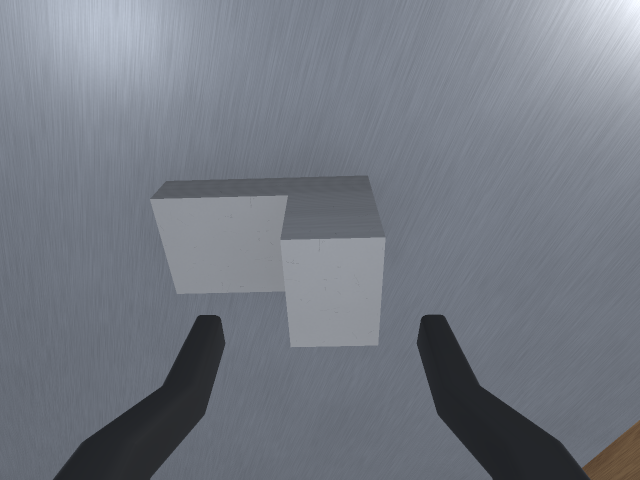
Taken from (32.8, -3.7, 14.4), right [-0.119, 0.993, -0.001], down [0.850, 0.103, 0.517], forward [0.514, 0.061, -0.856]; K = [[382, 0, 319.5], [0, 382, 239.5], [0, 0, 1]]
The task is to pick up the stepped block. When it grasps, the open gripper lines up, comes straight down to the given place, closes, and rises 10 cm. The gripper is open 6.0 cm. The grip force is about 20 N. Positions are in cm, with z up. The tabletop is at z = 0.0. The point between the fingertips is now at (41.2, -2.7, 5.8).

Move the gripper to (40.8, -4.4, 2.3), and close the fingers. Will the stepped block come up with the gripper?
No
